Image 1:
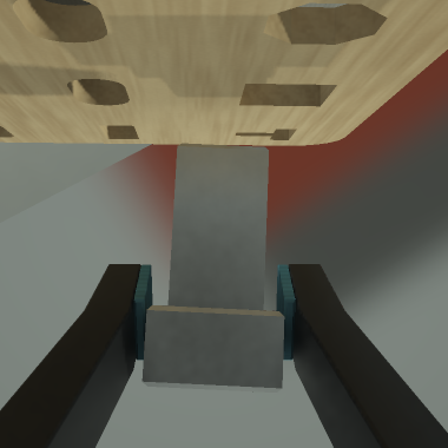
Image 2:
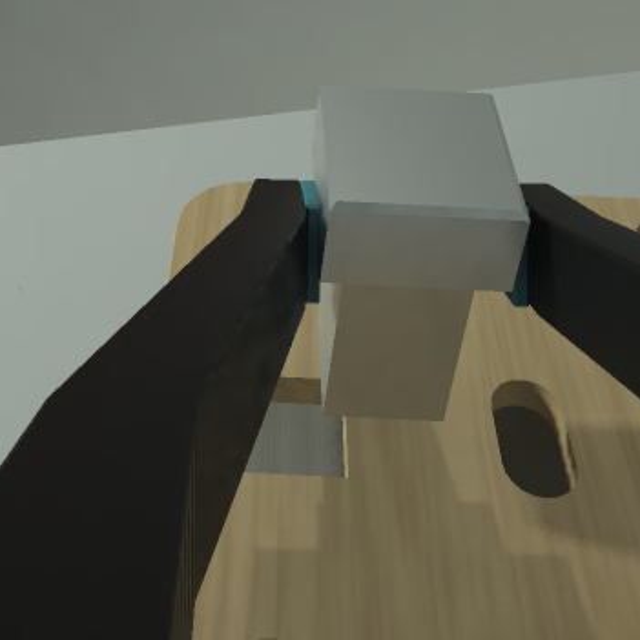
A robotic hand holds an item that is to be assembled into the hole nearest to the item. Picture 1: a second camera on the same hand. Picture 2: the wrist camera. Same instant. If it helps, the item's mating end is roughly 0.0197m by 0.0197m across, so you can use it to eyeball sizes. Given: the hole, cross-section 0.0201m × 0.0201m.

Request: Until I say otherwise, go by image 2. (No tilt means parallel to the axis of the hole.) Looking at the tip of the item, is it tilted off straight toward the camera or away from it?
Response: Away

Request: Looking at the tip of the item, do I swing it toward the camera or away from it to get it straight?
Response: Toward

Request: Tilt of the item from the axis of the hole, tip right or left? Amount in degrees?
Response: 3° left

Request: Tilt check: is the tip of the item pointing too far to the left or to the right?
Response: left

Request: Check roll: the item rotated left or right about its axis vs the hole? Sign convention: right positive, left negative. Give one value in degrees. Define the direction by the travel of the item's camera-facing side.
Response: +2
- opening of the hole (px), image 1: (285, 95)
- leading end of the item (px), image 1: (222, 154)
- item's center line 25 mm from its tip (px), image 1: (217, 263)
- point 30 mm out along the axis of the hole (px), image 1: (286, 225)
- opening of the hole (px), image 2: (289, 423)
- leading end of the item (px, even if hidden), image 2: (376, 370)
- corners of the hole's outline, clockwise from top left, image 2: (235, 374), (343, 379), (348, 477), (229, 471)
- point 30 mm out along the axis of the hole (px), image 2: (296, 298)
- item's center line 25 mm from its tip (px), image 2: (395, 266)
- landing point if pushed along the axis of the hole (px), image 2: (370, 425)
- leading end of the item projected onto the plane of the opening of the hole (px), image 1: (223, 95)

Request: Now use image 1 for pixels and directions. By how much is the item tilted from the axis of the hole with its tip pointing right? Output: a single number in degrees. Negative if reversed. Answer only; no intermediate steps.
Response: +2
